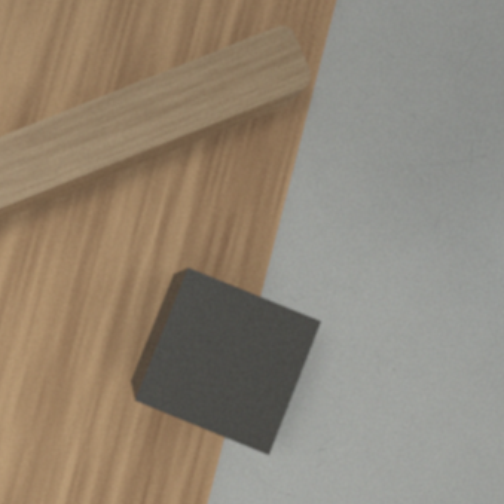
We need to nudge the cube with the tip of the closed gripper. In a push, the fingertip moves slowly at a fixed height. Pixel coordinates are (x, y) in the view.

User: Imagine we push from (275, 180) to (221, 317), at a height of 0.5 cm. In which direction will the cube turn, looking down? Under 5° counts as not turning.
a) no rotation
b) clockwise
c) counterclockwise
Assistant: a
